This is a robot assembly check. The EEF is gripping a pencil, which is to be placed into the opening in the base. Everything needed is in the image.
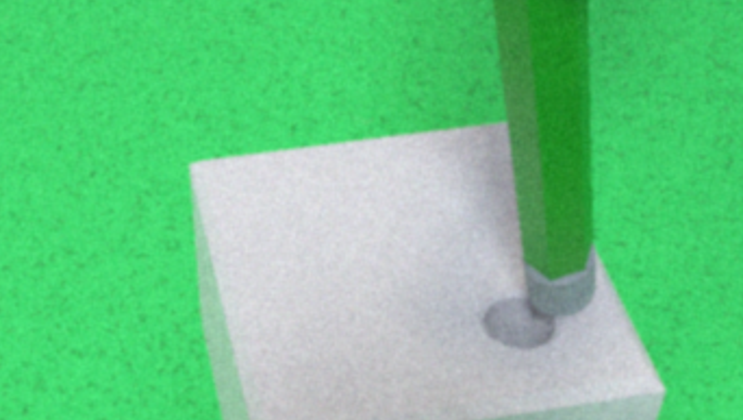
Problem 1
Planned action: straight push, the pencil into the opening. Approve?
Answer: No. Tilt the pencil's tail end 8 deg right and 19 deg to the far side, pivoting on its bottom. Shift the pencil 0.47 cm left and 0.35 cm to the near side. Then push it straight in.
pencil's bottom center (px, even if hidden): (561, 289)
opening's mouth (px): (520, 318)
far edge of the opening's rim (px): (525, 293)
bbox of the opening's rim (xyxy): [484, 292, 557, 344]
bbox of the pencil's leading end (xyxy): [533, 265, 588, 313]
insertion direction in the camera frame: [0.00, 0.63, 0.78]
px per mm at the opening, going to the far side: 5.0
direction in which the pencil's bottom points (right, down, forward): [0.21, 0.38, 0.90]
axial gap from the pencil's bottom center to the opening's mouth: 0.34 cm
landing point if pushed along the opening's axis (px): (557, 307)
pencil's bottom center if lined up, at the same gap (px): (523, 301)
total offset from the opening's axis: 0.59 cm
